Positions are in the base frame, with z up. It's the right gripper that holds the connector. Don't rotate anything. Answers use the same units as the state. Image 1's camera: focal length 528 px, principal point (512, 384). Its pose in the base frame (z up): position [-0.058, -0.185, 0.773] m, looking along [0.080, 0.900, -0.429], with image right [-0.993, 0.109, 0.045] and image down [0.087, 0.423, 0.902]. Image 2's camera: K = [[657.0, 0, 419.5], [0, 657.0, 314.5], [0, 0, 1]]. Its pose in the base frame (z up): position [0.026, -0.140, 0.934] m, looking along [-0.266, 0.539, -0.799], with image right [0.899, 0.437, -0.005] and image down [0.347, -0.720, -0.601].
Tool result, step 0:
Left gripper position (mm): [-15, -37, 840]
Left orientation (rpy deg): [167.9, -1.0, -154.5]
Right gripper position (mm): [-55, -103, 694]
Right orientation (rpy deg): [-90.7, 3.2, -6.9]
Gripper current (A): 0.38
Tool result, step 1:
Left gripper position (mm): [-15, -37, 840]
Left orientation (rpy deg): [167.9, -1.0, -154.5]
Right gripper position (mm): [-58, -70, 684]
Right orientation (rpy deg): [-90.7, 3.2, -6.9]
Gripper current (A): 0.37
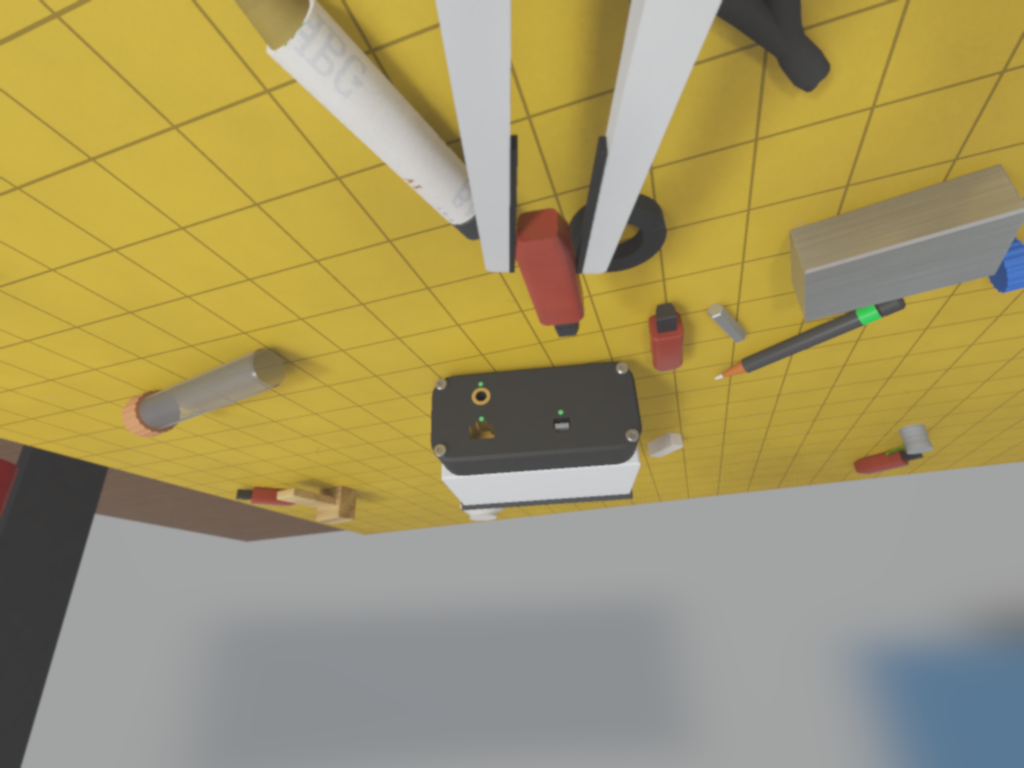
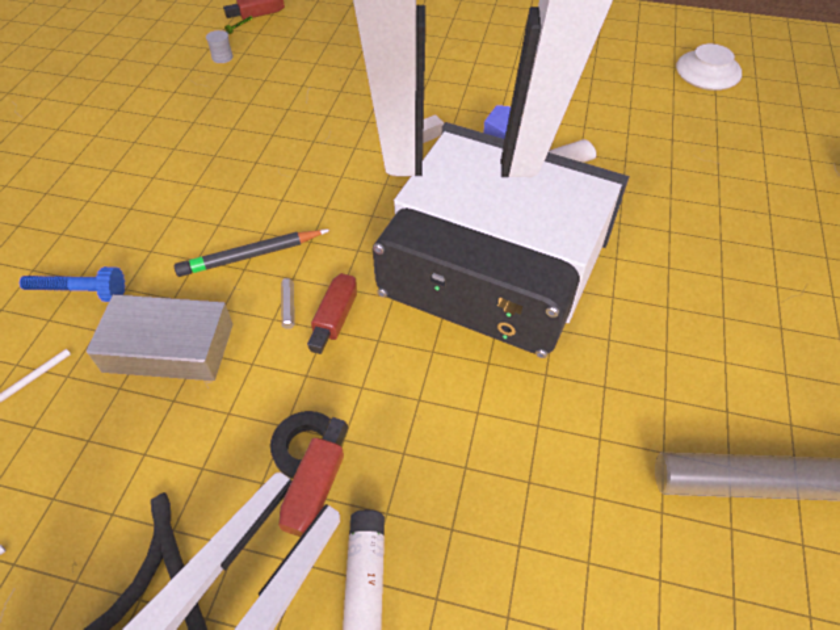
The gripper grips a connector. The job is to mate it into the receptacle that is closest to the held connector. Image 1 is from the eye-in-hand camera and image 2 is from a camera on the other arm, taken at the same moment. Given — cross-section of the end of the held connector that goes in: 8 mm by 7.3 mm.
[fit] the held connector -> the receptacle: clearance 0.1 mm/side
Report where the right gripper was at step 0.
[-55, -103, 694]
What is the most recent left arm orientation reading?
[167.9, -1.0, -154.5]
